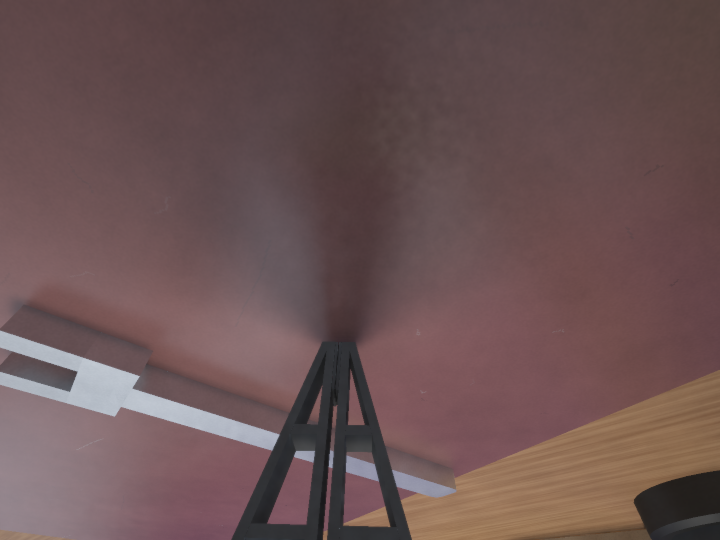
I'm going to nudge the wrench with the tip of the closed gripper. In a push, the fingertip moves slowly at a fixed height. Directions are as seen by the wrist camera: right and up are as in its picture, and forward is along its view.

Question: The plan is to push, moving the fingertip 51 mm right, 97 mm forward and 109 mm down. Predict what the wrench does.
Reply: It slides, and turns clockwise by about 10° (seen from above).
